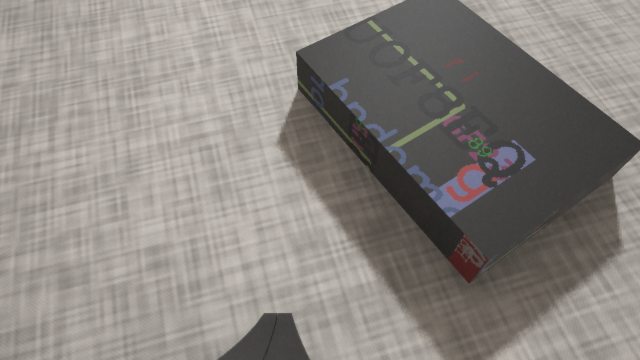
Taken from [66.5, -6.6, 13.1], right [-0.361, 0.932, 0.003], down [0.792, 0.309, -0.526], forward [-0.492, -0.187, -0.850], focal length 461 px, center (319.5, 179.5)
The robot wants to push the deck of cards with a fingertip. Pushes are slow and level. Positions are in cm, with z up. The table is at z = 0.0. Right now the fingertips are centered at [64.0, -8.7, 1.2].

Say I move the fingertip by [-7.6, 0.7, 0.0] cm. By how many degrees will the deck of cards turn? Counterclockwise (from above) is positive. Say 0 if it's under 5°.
-14

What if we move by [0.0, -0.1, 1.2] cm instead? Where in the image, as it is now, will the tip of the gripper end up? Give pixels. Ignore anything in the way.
[269, 305]

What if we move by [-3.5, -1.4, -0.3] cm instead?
[284, 199]

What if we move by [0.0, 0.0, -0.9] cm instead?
[280, 330]
